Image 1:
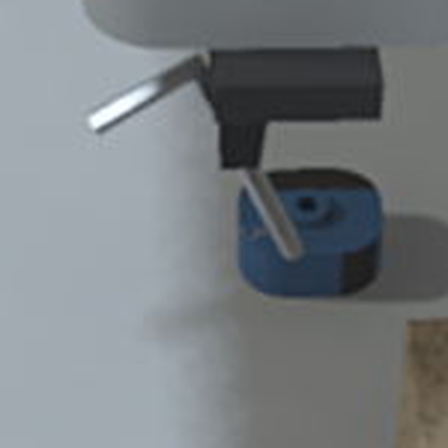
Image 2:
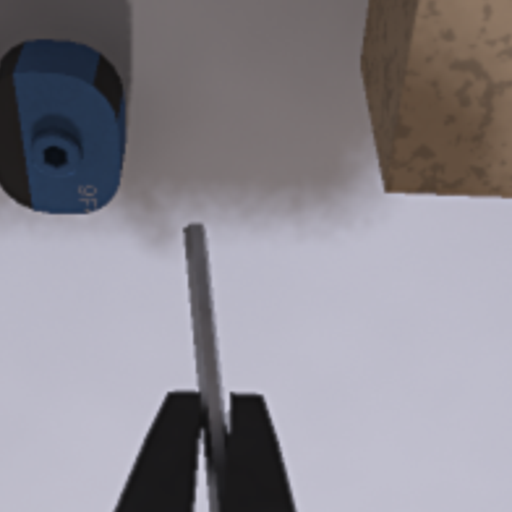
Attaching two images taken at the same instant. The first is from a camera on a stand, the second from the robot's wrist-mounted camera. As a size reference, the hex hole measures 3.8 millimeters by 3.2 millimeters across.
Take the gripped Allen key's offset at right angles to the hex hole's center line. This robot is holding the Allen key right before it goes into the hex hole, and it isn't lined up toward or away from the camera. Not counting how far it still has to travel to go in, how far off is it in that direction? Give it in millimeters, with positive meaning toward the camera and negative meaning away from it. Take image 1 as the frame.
+20.7 mm
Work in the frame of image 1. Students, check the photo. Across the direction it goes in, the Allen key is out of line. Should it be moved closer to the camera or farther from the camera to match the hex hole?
Farther
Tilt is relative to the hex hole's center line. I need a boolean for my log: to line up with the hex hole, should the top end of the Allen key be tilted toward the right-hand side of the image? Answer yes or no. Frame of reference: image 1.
yes
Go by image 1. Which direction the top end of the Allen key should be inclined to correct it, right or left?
It should be inclined to the right.
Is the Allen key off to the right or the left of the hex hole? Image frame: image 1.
It's off to the left.
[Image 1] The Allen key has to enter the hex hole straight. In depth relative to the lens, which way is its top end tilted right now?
Toward the lens
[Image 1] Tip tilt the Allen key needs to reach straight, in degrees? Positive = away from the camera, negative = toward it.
-9°
